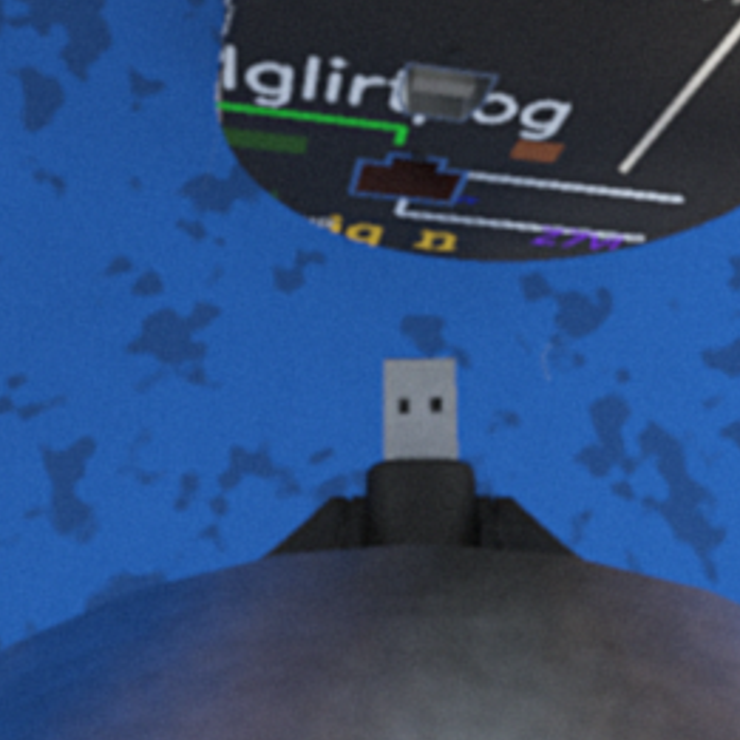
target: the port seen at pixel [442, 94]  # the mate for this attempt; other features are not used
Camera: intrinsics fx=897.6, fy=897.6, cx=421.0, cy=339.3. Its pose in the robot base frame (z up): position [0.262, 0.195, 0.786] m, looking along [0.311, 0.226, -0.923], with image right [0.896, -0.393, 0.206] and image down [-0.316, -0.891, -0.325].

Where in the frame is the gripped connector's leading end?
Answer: [419, 368]
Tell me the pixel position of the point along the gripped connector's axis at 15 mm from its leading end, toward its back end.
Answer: [420, 496]
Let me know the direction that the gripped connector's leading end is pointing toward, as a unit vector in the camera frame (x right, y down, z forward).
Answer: [-0.01, -0.93, 0.37]
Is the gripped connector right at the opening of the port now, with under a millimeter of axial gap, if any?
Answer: No
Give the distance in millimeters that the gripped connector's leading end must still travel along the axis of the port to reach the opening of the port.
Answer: 23.2 mm
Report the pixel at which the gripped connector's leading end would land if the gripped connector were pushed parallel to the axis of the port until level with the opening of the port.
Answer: [421, 192]
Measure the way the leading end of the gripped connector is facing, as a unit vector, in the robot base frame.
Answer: [0.40, 0.92, -0.05]
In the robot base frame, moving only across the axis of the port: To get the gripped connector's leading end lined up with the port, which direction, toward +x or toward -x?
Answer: -x
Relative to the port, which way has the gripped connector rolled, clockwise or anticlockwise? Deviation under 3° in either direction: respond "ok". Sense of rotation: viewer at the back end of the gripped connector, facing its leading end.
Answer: Anticlockwise
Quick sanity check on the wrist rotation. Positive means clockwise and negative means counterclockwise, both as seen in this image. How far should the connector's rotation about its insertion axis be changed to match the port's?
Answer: 12°
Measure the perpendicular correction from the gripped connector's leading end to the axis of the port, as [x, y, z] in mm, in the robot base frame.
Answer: [-1.9, 0.9, 20.8]
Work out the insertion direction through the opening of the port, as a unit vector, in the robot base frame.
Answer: [0.41, 0.91, 0.00]
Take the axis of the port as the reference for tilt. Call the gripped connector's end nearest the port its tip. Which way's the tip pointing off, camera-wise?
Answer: Away from the camera.
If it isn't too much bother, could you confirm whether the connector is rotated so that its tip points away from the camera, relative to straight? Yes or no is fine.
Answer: Yes
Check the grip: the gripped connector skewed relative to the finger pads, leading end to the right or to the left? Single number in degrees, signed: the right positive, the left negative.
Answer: -1
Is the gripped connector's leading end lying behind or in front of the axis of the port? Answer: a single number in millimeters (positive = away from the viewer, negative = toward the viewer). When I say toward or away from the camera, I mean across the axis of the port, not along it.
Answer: 20.7
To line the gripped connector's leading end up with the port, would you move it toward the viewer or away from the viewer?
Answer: Toward
